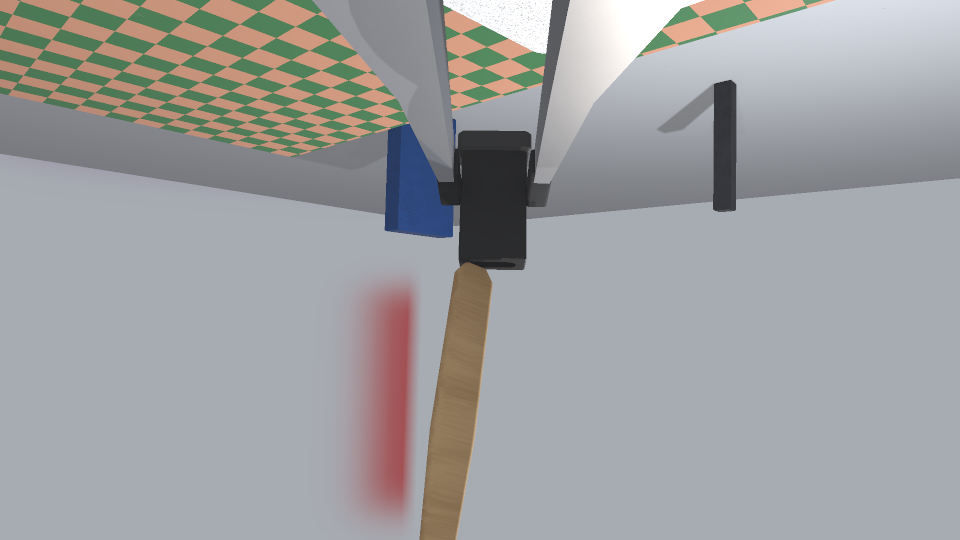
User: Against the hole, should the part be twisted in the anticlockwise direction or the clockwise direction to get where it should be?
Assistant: anticlockwise

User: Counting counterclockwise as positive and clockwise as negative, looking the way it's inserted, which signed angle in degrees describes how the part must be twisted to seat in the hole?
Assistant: 30.6°

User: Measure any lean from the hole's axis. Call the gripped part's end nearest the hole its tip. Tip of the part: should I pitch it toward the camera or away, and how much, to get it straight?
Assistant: Toward, 15.5°

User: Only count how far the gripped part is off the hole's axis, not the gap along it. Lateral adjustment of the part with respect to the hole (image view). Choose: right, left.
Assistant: Right

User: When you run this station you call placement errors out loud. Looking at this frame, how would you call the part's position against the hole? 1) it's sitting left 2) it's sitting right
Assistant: 1

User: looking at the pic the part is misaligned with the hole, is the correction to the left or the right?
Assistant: to the right

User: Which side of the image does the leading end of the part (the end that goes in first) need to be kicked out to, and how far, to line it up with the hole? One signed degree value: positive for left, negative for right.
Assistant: 5.1°
